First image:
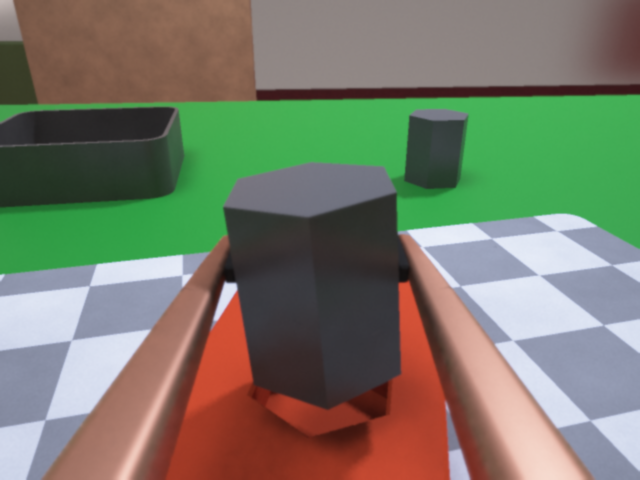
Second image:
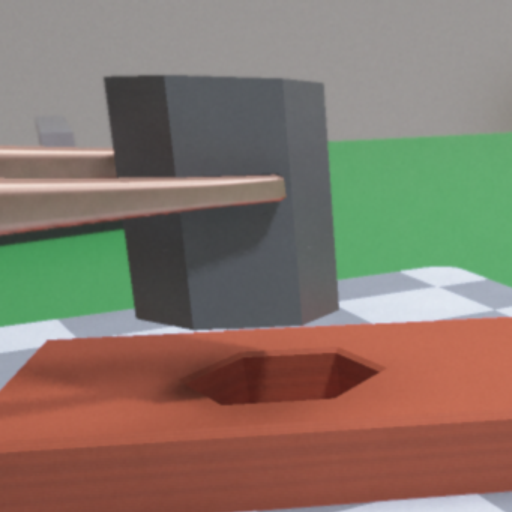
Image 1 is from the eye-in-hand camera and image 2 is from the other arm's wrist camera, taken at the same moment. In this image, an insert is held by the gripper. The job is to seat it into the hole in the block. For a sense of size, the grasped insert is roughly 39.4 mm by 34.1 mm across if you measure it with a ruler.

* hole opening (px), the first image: (323, 376)
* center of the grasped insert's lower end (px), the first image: (326, 353)
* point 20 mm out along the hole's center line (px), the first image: (324, 315)
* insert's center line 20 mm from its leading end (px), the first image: (319, 282)
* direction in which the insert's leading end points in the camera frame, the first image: [0.09, 0.92, 0.39]
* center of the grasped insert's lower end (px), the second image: (240, 314)
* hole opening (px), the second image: (284, 373)
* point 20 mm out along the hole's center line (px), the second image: (271, 278)
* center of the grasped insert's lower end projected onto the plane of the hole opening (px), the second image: (250, 378)
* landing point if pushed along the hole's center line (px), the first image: (326, 394)

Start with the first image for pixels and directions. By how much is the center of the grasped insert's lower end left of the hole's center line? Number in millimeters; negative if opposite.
-1

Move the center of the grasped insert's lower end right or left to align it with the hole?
left

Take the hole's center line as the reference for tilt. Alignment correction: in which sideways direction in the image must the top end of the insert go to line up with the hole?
Right

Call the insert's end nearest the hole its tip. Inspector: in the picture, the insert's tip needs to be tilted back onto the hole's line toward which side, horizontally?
Left

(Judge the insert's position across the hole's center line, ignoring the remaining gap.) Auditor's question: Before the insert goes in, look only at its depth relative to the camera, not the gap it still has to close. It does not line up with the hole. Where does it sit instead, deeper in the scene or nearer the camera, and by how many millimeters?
Nearer the camera, 7 mm

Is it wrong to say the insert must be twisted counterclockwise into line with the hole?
Yes

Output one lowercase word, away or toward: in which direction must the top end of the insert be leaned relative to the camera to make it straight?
toward

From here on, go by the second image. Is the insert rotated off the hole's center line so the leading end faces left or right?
left

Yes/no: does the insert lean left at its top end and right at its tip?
no

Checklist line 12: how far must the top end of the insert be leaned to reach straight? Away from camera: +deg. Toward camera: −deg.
-5.1°

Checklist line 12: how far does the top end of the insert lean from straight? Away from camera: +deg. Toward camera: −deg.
5.1°
